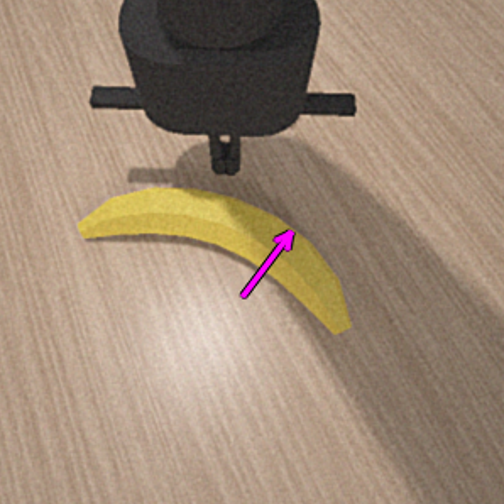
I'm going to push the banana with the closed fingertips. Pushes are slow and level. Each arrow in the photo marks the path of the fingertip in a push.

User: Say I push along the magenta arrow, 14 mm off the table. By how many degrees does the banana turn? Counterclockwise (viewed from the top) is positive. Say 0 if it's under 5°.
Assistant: 27
